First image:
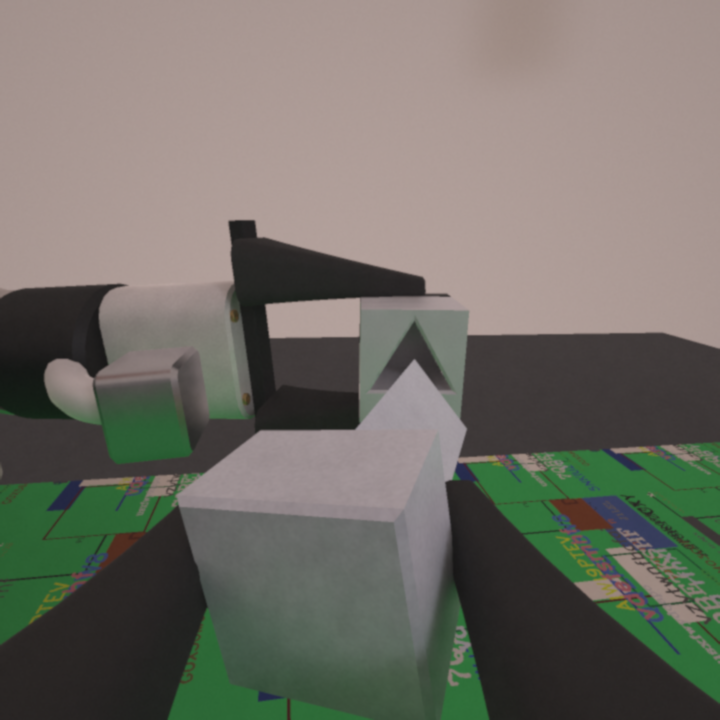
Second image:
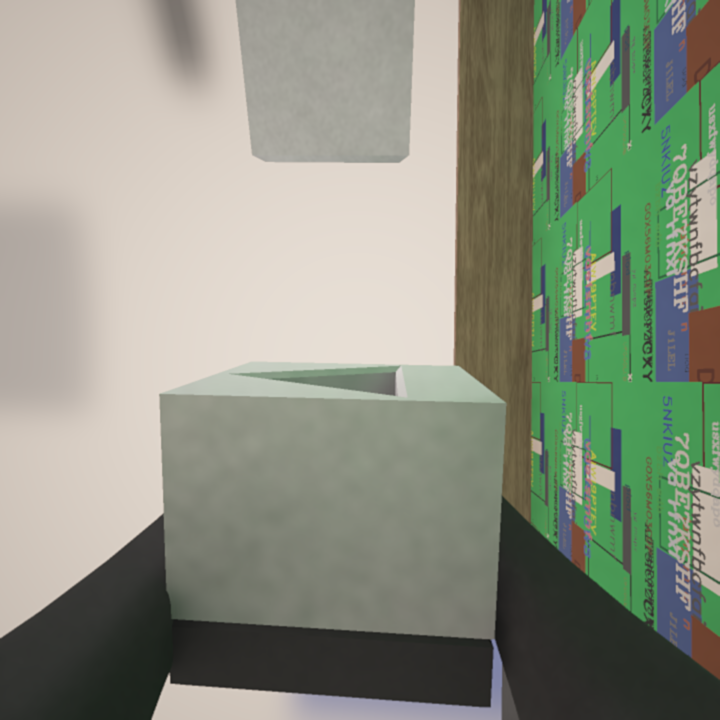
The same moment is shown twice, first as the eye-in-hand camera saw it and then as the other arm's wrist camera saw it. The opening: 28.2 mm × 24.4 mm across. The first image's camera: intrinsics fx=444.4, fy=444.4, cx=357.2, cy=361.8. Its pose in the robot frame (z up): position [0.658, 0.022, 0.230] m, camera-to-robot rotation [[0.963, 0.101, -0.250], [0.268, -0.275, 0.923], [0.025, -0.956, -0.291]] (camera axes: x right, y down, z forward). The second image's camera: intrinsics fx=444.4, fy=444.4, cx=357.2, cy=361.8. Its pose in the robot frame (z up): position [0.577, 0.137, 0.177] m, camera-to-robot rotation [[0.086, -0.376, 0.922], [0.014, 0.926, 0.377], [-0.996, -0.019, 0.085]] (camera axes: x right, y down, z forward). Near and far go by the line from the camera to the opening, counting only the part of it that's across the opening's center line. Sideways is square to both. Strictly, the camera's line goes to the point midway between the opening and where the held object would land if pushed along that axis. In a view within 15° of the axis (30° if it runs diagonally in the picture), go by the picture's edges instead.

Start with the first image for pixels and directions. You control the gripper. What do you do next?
Tilt the held insert's rear end 19 deg right and 8 deg to the far side, pivoting on its tip. Turn it 10 deg clockwise, as seen from its rear end. Move the held insert 1.3 mm right. Then guide it straight in.
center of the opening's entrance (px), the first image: (412, 368)
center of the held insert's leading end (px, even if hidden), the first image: (421, 405)
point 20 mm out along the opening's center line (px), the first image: (420, 389)
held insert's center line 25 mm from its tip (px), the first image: (397, 446)
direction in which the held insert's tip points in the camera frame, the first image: [0.34, -0.28, 0.90]
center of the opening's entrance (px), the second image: (343, 376)
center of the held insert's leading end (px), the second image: (346, 160)
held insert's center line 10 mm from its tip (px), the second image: (344, 78)
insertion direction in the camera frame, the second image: [-0.01, 0.99, 0.11]
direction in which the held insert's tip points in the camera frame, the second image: [0.01, 0.90, 0.45]
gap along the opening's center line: 31.3 mm
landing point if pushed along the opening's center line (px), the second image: (344, 377)
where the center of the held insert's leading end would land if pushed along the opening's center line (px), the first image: (408, 369)
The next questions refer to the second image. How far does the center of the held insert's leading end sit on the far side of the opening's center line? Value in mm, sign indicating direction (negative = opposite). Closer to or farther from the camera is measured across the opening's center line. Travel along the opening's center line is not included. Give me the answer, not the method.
-1.3
